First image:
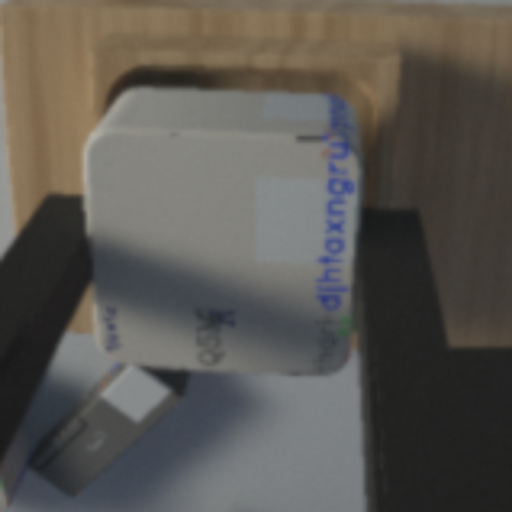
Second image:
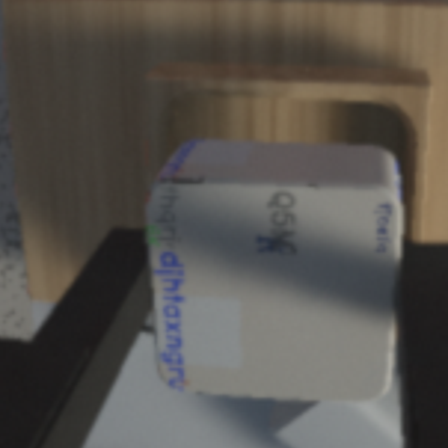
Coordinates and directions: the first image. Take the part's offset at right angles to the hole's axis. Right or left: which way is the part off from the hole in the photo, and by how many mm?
Left, 1.4 mm

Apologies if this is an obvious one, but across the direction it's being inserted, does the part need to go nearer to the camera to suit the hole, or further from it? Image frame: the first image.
further

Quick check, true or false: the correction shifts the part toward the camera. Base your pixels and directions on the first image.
False
